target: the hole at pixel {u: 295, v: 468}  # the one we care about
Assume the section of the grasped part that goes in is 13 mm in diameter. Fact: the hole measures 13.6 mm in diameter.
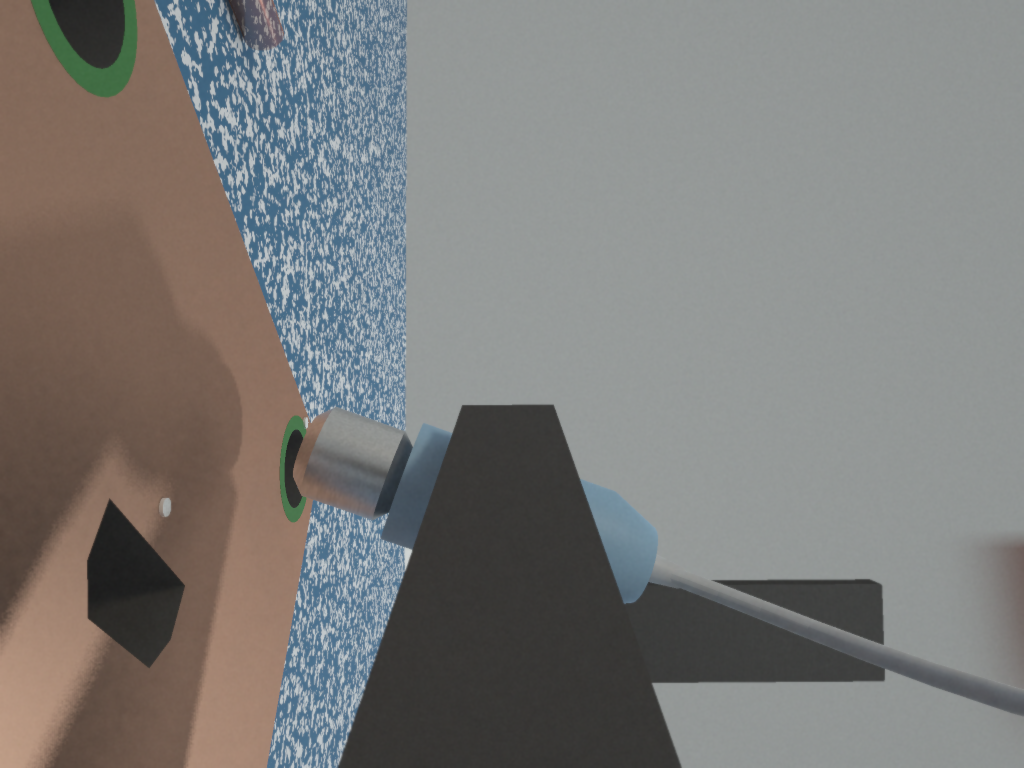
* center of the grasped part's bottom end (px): x=306, y=446
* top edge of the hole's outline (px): x=296, y=429
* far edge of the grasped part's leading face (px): x=312, y=445
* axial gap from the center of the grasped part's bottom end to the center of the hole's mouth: 9.1 mm
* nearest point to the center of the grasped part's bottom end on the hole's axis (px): x=348, y=468
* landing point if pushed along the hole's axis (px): x=240, y=446
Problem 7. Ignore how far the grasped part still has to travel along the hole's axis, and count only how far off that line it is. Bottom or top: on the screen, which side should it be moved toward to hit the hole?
bottom
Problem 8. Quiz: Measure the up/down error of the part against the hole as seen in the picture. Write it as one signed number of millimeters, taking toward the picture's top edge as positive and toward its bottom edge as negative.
+3.4 mm
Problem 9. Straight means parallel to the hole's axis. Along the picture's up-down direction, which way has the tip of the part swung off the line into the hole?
Upward
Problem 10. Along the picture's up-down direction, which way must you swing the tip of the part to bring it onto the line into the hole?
Downward
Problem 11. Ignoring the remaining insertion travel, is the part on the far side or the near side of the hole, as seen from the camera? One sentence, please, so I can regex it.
It is on the near side.
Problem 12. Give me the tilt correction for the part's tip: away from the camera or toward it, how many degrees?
Away from the camera, 6°
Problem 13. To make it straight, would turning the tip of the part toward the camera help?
No
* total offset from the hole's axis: 27.7 mm
